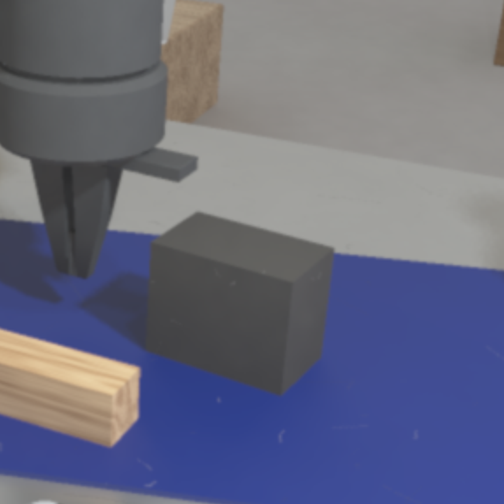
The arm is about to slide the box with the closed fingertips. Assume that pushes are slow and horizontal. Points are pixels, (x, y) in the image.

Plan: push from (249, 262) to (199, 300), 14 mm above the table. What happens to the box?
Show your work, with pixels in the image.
In the image, it goes mostly left.
The center of mass is at (237, 300). Projected to the push's height, it's at (235, 324).
The push's line passes above the center of mass.
Pushing left, above the center of mass, turns it counterclockwise.
Answer: It slides, and turns counterclockwise by about 15° (seen from above).
